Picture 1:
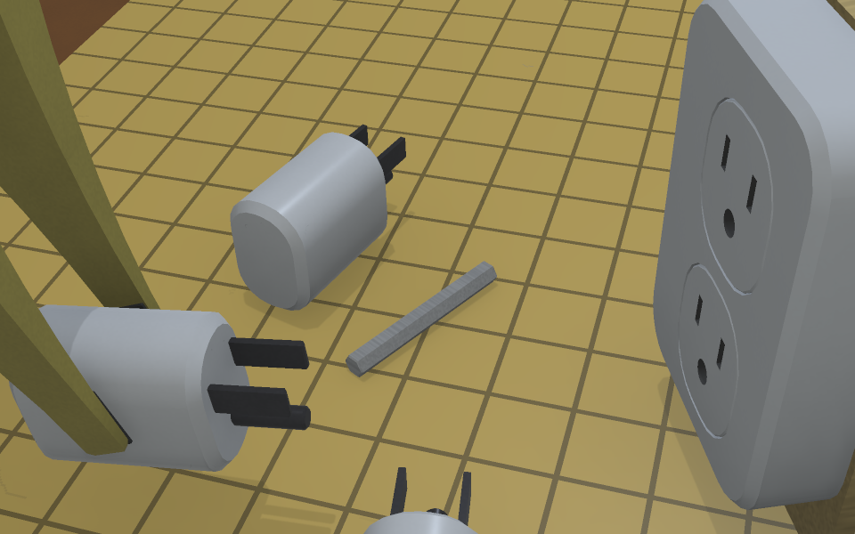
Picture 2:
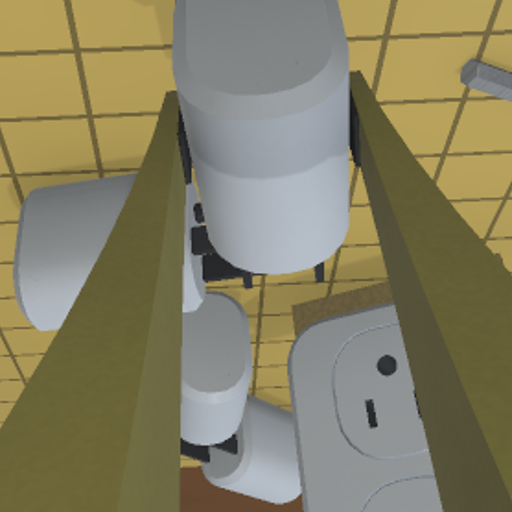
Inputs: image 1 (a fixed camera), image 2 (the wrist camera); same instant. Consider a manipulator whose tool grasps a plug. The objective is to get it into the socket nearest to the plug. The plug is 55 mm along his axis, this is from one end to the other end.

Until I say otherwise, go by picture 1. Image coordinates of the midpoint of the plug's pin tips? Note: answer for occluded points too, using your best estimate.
(302, 397)
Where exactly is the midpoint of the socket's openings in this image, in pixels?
(706, 350)
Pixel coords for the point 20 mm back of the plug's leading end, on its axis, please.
(205, 391)
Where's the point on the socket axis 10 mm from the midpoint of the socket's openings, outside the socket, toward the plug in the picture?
(657, 356)
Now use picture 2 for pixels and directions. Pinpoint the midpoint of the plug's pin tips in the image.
(280, 247)
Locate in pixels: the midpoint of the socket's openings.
(391, 388)
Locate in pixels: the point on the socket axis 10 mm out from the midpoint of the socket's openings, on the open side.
(380, 375)
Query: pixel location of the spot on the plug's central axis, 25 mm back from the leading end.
(270, 160)
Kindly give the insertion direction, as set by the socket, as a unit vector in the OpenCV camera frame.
[0.43, 0.58, 0.69]
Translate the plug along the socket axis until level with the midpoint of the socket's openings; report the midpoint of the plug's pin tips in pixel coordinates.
(395, 385)
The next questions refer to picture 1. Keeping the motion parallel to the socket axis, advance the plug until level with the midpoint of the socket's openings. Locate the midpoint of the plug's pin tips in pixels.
(703, 348)
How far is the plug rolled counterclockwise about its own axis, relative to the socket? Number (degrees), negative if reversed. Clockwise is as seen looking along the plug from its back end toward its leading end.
0
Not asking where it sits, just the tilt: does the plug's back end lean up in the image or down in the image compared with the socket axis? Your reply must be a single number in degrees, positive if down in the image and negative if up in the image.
-10
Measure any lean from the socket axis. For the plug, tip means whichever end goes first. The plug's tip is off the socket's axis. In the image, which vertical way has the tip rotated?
Down
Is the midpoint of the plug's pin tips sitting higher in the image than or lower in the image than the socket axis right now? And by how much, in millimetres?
0.5 mm higher
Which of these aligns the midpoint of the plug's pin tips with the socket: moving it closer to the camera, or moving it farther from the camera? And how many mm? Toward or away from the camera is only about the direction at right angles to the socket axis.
1.1 mm closer
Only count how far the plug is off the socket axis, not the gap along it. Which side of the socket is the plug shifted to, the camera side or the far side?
The far side, 1.1 mm.
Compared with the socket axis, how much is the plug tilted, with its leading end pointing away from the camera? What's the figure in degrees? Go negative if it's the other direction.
-16
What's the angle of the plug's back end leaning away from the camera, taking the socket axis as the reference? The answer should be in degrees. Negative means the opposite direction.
16
